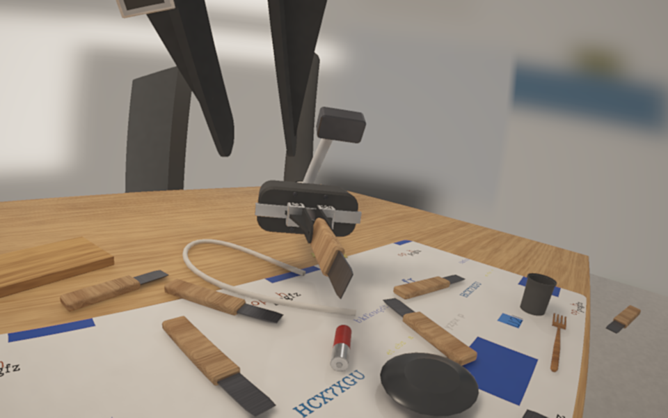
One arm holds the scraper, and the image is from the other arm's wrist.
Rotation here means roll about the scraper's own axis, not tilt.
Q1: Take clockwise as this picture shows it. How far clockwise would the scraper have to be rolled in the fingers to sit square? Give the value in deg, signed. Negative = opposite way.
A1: -17.8
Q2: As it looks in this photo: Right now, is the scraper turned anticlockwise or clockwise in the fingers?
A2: clockwise
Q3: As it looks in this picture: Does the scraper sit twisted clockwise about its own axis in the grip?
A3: yes
